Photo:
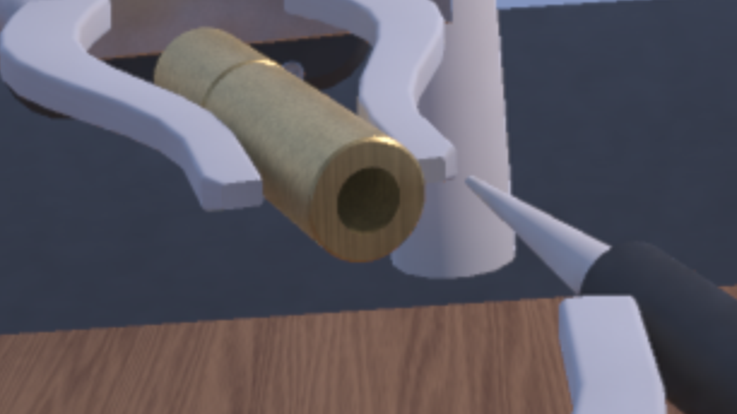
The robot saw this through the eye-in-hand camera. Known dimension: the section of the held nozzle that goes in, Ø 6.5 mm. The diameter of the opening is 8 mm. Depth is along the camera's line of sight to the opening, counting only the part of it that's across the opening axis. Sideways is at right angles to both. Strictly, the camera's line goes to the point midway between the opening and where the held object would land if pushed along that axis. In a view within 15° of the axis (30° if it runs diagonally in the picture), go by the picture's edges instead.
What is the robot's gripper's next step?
Swing the held nozzle's rear end 3° away from the viewer, pivoting on its tip. Shift the held nozzle 8 mm toward the bottom of the picture and 9 mm toward the viewer. Then push it straight in.
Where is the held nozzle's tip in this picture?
[470, 181]
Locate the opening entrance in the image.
[368, 200]
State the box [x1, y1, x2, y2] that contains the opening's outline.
[336, 166, 400, 234]
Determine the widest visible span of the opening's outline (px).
70 px
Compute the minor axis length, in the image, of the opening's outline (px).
60 px
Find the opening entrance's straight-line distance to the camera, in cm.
20.3 cm
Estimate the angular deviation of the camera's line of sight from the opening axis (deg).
29°
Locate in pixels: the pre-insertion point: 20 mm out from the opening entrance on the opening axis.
[443, 256]
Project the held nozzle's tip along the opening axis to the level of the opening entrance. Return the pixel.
[463, 176]
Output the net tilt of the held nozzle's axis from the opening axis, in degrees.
4°
